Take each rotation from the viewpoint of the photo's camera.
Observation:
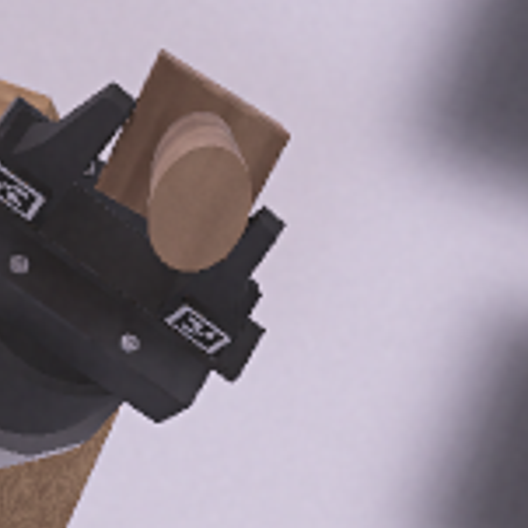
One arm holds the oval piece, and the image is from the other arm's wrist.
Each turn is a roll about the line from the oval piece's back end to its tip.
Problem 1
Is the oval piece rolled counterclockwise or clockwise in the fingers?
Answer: Counterclockwise
